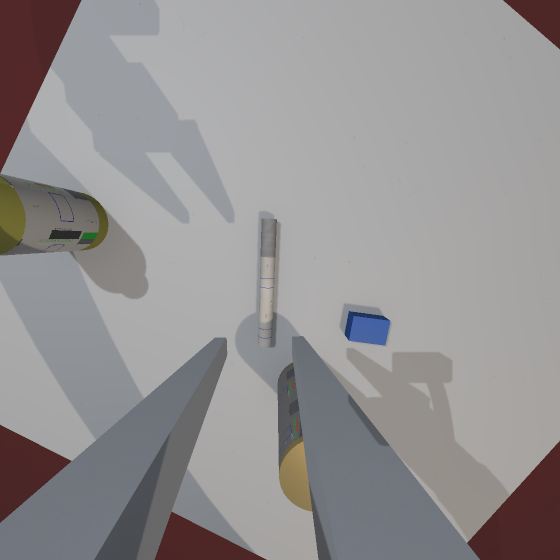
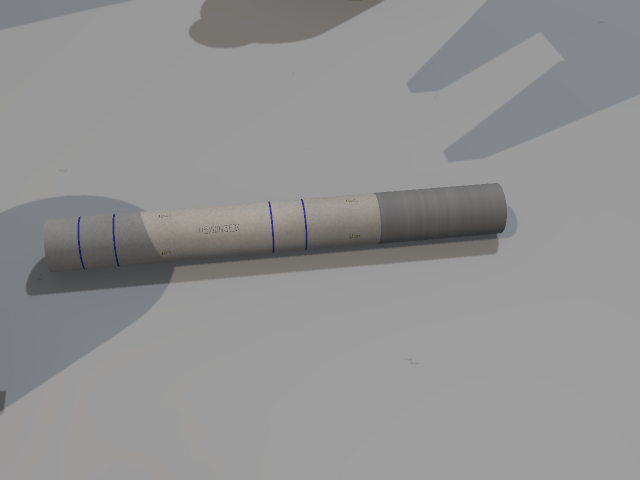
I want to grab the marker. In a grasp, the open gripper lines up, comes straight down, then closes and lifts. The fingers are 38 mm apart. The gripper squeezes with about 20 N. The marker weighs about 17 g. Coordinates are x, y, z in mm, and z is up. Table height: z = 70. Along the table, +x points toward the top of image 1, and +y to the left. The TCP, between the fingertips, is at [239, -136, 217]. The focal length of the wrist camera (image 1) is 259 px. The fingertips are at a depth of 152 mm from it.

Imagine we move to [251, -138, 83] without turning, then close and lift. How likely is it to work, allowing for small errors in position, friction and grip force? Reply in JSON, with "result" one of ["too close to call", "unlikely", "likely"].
{"result": "too close to call"}
